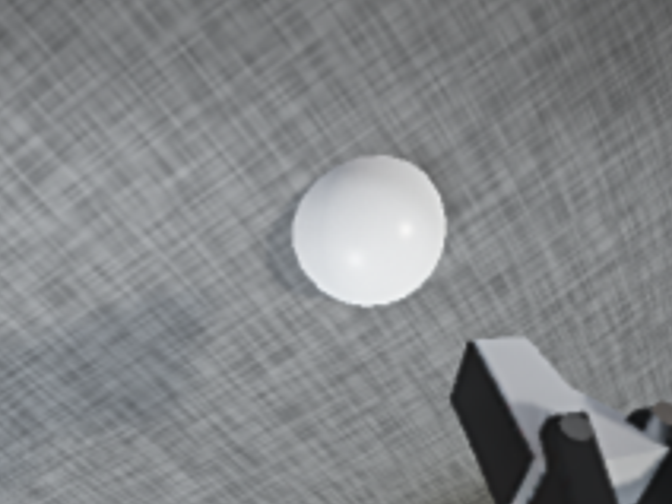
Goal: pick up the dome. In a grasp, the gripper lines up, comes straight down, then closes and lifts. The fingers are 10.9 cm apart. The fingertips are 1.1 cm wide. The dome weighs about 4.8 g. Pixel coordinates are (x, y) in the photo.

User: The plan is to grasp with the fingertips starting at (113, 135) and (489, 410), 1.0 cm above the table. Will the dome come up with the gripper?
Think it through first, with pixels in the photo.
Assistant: Way in: clear.
The fingers overlap it by 0.4 cm from their tips.
They meet a corner or a slope.
That's too steep for friction to hold.
Answer: No
